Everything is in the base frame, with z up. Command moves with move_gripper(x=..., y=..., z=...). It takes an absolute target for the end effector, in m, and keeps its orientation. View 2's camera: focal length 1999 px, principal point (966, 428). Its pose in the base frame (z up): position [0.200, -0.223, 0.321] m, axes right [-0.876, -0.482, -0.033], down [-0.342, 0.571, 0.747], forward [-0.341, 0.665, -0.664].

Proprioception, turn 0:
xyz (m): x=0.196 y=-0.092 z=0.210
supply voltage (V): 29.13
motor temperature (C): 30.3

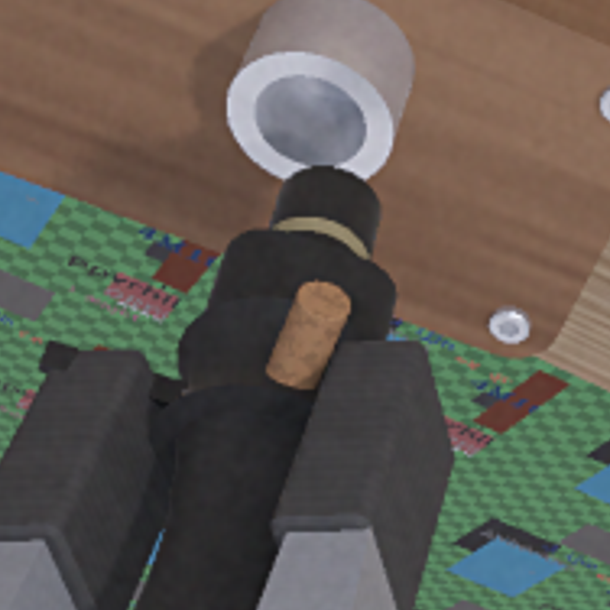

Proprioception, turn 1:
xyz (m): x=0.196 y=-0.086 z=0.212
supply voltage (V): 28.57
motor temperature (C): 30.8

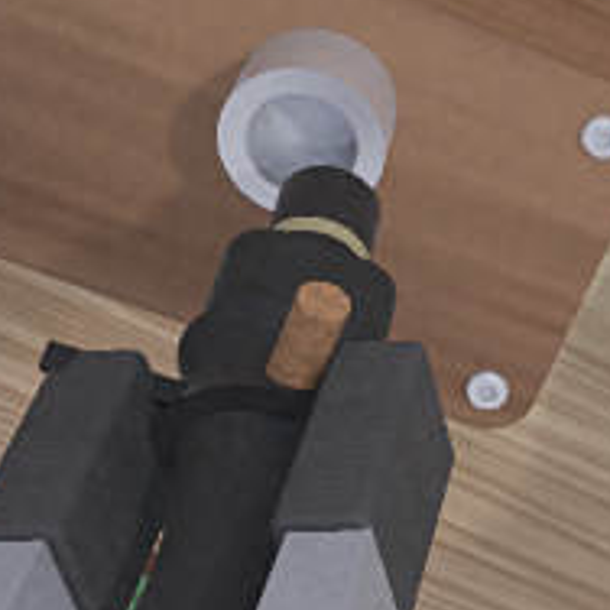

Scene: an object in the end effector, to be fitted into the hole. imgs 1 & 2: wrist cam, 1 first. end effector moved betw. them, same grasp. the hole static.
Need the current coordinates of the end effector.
x=0.196 y=-0.086 z=0.212
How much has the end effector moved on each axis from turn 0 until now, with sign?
x=0.000 y=0.006 z=0.002
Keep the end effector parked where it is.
move_gripper(x=0.196, y=-0.086, z=0.212)
